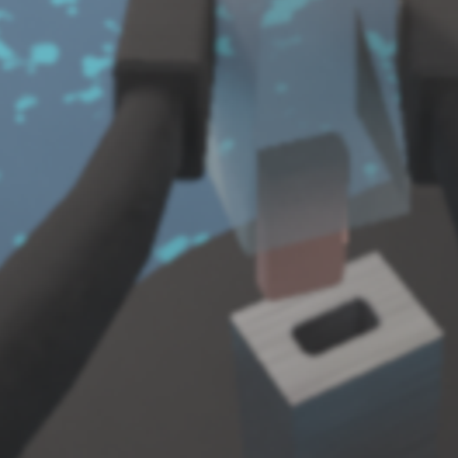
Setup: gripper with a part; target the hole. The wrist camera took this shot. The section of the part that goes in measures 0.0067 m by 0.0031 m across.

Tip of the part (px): (299, 280)
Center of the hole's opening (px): (335, 325)
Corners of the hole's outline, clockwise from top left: (286, 327), (362, 294), (385, 323), (308, 358)
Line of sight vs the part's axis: 39°
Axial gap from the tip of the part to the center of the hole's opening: 9.5 mm
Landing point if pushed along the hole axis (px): (303, 349)
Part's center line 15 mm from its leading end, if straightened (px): (294, 155)
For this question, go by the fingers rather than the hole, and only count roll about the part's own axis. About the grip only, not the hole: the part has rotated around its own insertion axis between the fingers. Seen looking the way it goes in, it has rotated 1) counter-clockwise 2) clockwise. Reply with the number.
1
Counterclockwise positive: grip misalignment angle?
+20°
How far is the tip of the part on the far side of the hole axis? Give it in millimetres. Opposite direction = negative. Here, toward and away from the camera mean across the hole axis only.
-2.5
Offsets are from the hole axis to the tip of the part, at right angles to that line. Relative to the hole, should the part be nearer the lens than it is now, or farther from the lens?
Farther
